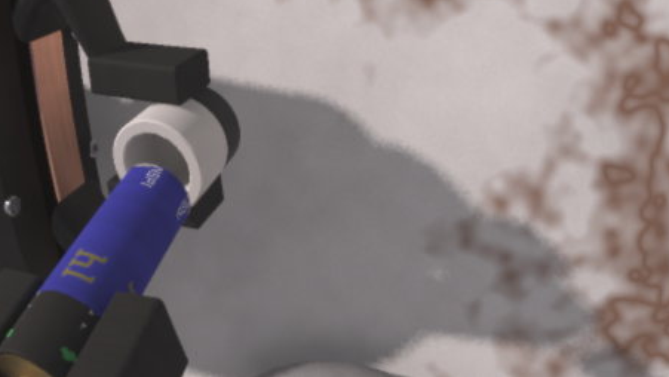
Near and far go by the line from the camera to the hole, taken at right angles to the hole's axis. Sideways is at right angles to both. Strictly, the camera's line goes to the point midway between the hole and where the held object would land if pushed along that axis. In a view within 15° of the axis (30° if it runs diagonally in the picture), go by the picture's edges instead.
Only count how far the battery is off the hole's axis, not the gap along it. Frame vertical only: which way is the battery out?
Toward the bottom

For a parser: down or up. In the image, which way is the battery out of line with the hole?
down

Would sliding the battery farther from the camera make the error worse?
No

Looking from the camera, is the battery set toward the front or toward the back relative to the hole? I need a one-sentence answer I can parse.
It is set toward the front.

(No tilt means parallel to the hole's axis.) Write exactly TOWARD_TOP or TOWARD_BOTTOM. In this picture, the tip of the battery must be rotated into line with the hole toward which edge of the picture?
TOWARD_BOTTOM

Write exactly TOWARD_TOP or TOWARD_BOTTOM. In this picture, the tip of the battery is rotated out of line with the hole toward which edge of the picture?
TOWARD_TOP
